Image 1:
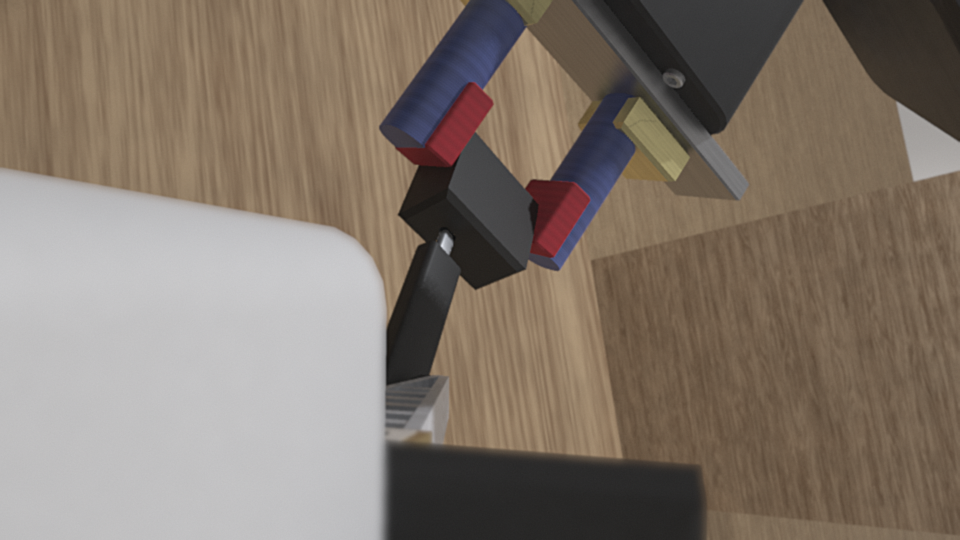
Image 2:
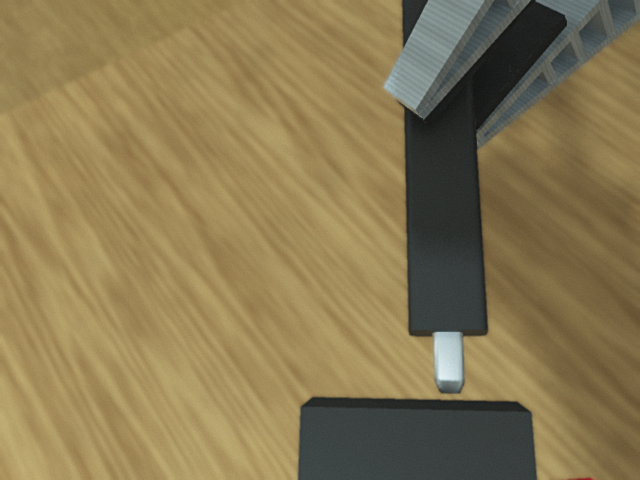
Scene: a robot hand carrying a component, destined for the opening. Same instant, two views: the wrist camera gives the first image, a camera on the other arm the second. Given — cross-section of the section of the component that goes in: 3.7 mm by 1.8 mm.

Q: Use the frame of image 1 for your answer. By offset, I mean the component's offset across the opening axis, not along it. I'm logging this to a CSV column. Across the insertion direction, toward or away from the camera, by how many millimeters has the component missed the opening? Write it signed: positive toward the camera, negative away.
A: 1
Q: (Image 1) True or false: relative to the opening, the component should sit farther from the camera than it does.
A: True
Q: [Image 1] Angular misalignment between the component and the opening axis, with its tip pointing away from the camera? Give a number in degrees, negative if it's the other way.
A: 0
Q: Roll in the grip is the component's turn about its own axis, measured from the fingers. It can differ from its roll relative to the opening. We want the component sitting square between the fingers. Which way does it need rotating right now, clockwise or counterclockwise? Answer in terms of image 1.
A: It needs rotating clockwise, by 23°.
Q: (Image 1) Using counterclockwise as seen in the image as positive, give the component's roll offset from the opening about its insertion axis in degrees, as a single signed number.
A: -5
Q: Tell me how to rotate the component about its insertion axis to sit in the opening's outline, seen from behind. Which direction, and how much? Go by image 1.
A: Counterclockwise, 5 degrees
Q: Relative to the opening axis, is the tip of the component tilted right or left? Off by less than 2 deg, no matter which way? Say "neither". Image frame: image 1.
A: neither
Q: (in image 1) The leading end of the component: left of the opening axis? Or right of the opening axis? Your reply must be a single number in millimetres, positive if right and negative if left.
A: 0
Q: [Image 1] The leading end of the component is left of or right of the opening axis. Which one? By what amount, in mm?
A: 0 mm
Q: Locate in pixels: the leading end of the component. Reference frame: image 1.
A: [447, 234]
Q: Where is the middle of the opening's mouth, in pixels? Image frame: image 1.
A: [447, 234]
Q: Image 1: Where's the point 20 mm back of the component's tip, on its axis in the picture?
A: [422, 309]
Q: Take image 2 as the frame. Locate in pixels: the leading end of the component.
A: [450, 393]
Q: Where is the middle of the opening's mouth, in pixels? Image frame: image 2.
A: [444, 403]
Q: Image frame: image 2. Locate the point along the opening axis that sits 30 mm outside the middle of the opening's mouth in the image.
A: [435, 174]
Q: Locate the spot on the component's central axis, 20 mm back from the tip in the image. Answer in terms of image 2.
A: [443, 235]
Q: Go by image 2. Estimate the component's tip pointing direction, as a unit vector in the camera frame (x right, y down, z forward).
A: [-0.03, 0.95, -0.32]
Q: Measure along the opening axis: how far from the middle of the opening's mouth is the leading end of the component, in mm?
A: 1 mm
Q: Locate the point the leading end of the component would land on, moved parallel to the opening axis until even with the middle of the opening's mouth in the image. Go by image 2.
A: [450, 402]
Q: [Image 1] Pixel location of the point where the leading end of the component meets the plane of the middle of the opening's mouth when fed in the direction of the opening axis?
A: [448, 230]
